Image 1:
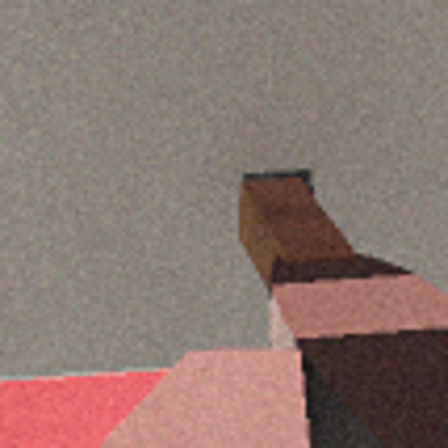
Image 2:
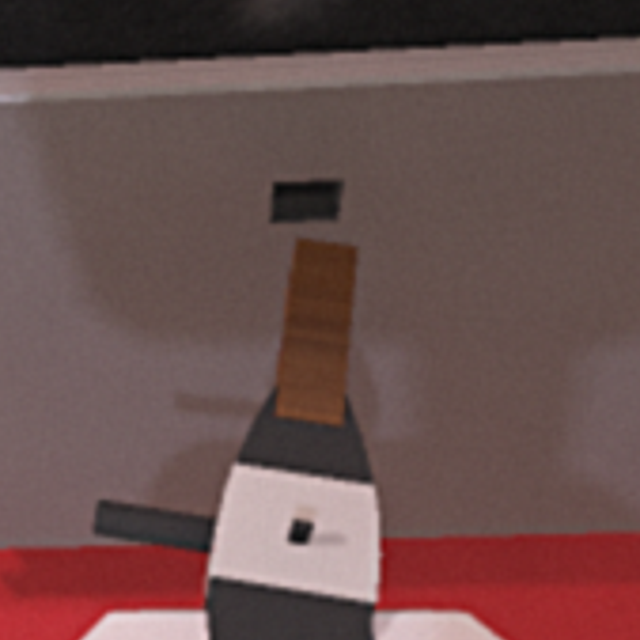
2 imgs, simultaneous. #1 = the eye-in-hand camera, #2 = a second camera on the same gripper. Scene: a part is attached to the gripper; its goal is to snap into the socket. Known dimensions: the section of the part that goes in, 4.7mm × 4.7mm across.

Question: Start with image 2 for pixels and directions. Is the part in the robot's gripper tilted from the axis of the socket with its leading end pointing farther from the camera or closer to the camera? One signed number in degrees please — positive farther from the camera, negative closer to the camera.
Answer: 2.2
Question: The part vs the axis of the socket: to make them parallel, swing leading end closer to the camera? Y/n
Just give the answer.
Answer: Yes
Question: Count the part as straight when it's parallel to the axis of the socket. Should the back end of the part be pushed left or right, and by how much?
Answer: Right, 9.7°
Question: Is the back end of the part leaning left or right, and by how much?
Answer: Left, 9.7°
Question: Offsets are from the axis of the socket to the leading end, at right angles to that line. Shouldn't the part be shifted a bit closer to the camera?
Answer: Yes
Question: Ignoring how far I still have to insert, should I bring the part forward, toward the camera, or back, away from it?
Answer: I should bring it forward.
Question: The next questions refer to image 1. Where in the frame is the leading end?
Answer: (268, 207)
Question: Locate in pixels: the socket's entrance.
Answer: (279, 204)
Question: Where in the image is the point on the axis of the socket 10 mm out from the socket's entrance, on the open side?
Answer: (289, 253)
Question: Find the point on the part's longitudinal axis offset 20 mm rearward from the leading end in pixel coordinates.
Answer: (343, 321)
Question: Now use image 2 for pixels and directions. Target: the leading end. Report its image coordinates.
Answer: (323, 258)
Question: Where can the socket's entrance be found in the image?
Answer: (306, 202)
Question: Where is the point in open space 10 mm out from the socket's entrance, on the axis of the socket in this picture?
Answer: (317, 311)
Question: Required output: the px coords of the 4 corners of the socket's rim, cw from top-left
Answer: (273, 182), (343, 179), (337, 220), (270, 223)
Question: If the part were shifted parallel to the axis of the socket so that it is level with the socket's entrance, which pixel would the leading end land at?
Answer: (318, 212)
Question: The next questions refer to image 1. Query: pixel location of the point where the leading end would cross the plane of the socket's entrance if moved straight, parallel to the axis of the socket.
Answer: (265, 187)
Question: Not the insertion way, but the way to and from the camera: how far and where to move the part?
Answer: 1.6 mm farther from the camera
